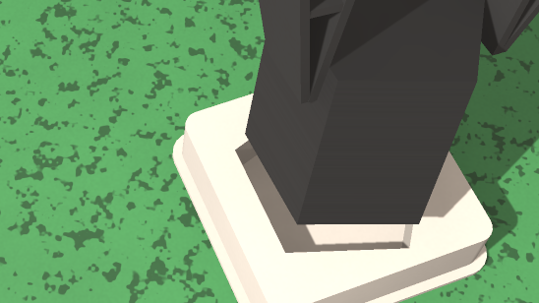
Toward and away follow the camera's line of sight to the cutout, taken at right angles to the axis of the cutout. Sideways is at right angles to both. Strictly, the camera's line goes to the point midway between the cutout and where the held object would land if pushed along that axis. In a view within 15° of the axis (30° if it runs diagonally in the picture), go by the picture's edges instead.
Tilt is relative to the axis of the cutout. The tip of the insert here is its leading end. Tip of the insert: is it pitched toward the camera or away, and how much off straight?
Toward, 11°

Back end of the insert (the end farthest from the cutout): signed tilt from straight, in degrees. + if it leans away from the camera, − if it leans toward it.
11°

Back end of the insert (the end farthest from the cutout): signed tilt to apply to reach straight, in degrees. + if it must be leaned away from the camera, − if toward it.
-11°
